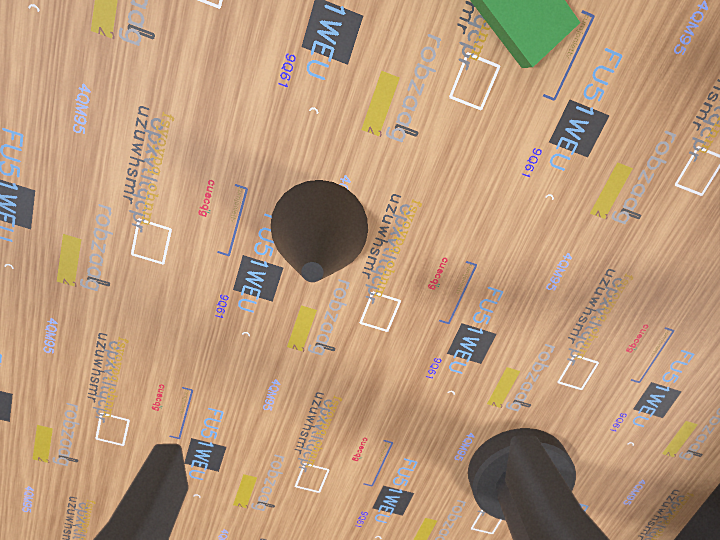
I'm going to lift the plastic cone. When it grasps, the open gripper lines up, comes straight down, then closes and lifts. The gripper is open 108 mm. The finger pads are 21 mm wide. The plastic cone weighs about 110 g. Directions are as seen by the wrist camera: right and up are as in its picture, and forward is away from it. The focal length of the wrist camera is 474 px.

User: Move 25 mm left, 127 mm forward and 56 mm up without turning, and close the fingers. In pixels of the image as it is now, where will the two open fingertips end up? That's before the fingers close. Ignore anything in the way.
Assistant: [222, 286] and [401, 284]

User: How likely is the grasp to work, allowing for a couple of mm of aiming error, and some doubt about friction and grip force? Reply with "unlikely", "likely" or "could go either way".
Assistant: could go either way
